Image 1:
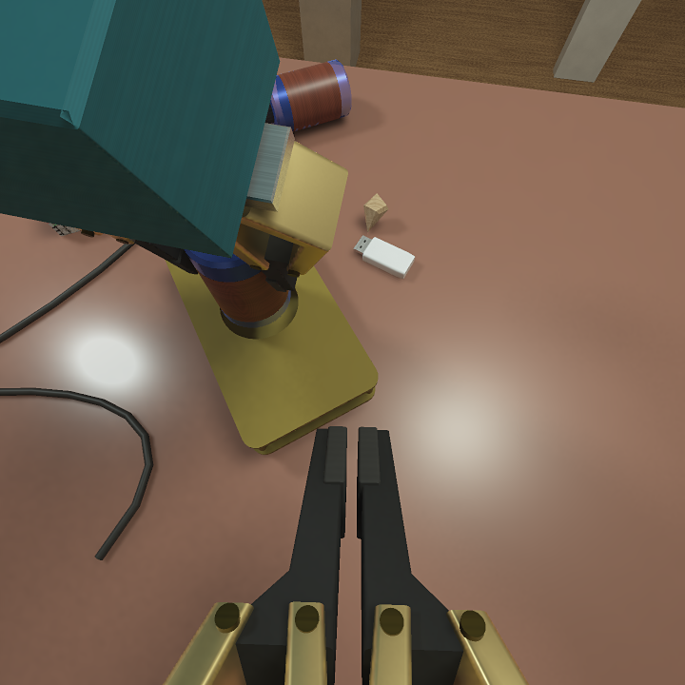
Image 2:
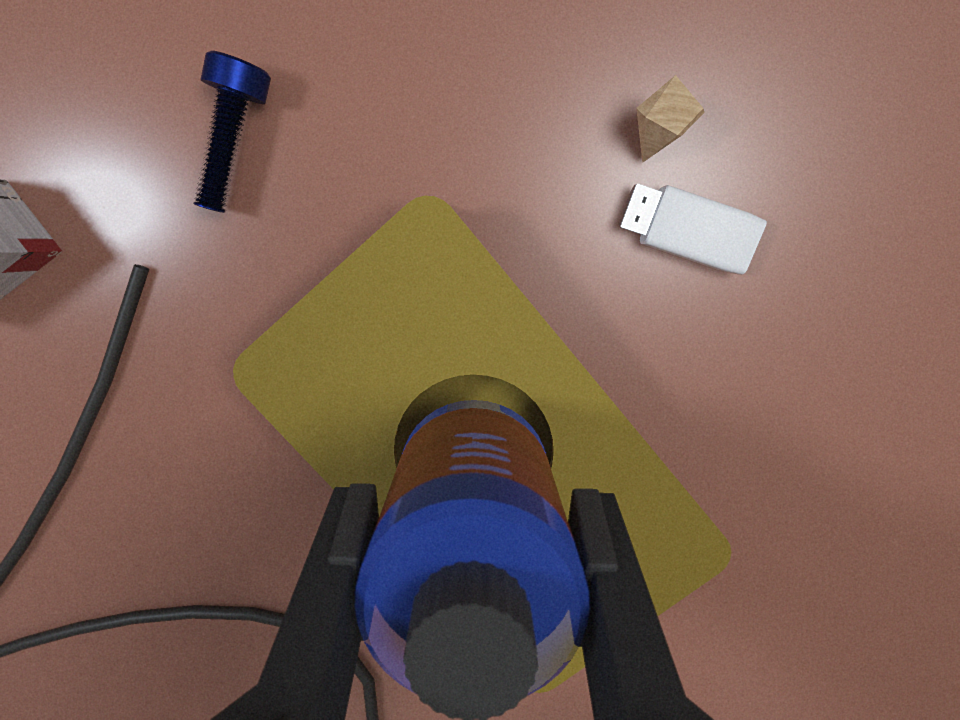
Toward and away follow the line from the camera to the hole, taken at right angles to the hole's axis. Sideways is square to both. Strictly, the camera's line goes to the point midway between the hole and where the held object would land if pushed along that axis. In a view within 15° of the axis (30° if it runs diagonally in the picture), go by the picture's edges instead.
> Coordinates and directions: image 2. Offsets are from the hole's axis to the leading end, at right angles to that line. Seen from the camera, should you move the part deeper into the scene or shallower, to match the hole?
Shallower
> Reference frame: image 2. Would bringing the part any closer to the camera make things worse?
No
